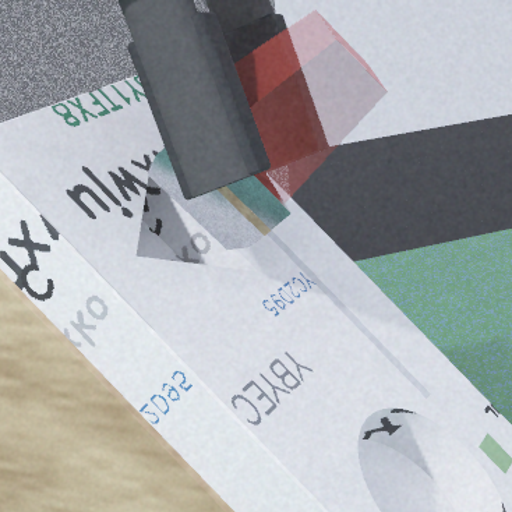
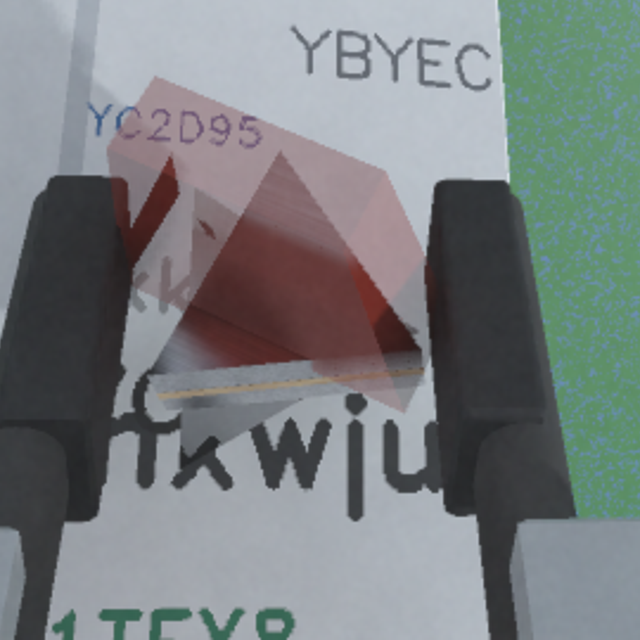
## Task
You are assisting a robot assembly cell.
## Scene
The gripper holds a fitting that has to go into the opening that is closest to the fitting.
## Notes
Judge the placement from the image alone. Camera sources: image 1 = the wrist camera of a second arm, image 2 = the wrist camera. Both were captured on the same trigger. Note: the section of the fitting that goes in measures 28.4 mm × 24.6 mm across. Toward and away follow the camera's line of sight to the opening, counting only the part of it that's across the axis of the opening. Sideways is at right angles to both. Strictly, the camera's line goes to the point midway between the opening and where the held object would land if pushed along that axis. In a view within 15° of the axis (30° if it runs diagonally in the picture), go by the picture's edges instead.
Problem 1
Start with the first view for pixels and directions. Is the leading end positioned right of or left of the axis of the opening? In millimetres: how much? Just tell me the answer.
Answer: Left, 3.8 mm
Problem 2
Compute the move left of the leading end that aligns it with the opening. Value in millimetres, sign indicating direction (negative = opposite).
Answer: -3.8
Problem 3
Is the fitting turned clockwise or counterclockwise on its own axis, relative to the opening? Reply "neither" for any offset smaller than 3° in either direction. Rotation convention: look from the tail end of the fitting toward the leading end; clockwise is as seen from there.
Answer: Clockwise
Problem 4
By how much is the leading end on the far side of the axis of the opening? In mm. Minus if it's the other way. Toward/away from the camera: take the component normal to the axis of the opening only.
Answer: -1.7
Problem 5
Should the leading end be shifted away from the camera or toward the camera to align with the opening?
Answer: Away
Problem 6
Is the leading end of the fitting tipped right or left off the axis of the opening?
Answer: Left
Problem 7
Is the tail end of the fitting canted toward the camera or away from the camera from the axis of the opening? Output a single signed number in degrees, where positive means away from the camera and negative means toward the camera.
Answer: +17
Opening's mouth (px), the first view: [183, 228]
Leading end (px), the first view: [184, 197]
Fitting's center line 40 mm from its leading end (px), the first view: [335, 66]
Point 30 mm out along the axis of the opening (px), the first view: [265, 127]
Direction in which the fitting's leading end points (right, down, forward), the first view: [-0.75, 0.58, 0.31]
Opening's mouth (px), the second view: [267, 324]
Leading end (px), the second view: [298, 338]
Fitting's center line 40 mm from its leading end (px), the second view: [251, 180]
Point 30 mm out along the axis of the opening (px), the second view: [322, 248]
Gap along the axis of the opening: 7.2 mm
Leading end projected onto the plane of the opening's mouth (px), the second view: [286, 353]
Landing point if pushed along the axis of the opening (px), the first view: [166, 220]
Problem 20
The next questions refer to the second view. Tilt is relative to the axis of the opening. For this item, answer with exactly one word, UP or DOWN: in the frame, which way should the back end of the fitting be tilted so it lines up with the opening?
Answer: DOWN
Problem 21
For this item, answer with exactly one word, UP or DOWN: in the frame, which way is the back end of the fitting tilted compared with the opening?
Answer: UP
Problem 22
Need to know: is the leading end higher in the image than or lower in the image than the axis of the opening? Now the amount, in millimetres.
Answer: Lower, 3.3 mm
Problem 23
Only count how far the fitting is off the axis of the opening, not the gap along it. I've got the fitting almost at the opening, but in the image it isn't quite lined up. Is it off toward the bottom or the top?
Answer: bottom
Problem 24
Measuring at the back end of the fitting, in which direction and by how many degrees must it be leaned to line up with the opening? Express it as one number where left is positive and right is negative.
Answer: -18°
